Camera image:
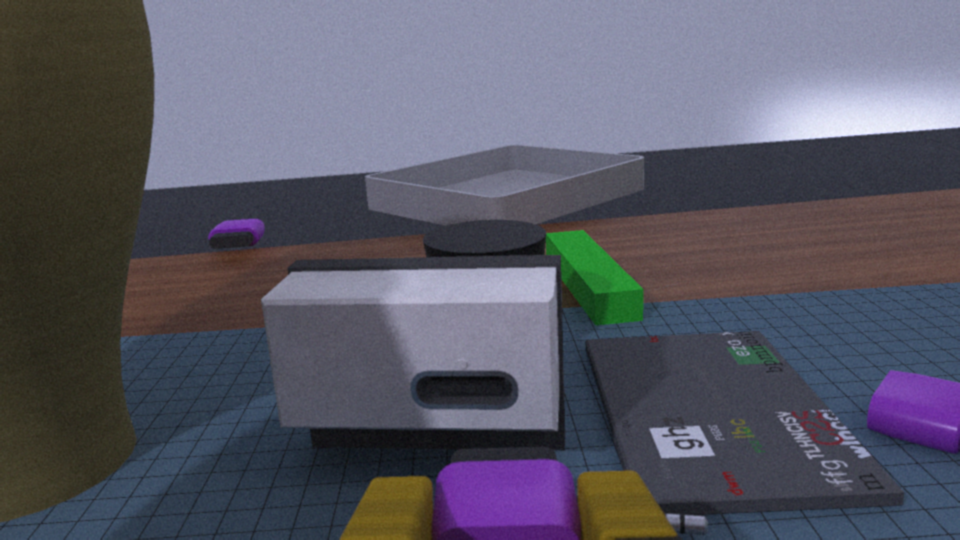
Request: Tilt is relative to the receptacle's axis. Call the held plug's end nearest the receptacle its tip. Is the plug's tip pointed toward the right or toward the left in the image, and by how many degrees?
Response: Toward the left, 6°
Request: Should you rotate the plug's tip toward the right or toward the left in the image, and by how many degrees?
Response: Toward the right, 6°
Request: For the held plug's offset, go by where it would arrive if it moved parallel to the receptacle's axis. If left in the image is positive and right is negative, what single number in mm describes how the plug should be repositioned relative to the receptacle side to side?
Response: +11 mm
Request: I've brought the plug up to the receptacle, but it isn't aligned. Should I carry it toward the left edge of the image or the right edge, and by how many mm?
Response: The left edge, 11 mm
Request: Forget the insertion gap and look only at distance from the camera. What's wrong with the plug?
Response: Too far from the camera.
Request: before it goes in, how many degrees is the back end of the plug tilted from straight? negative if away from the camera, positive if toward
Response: +2°
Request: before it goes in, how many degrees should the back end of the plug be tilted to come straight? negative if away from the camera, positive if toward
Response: -2°
